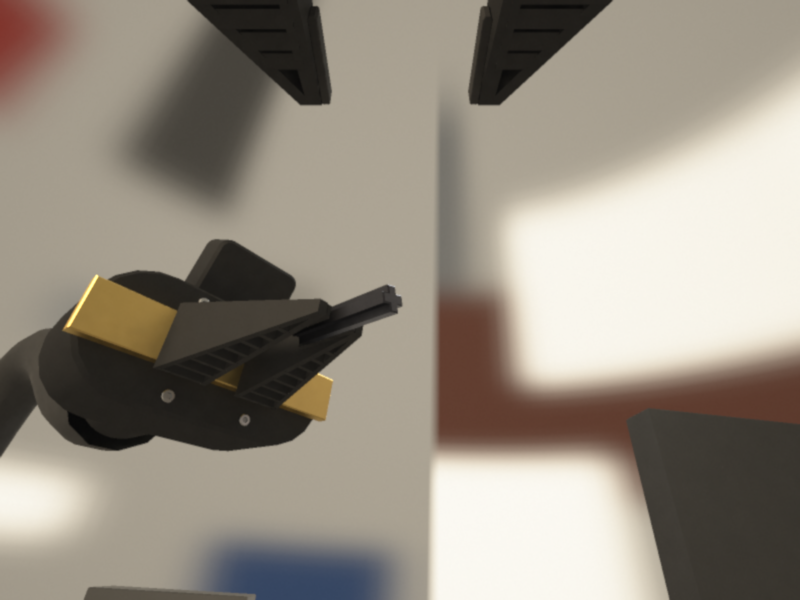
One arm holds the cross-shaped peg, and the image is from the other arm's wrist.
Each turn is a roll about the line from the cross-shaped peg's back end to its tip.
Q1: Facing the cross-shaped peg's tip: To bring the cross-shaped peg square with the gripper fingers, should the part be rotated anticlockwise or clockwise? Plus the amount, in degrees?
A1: 19 degrees clockwise
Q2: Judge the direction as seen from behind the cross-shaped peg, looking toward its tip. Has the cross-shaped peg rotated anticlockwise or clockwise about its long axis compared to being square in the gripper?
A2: Clockwise
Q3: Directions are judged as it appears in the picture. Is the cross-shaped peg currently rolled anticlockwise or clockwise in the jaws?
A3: Anticlockwise
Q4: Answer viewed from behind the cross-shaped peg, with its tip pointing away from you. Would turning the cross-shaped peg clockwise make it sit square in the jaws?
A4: No
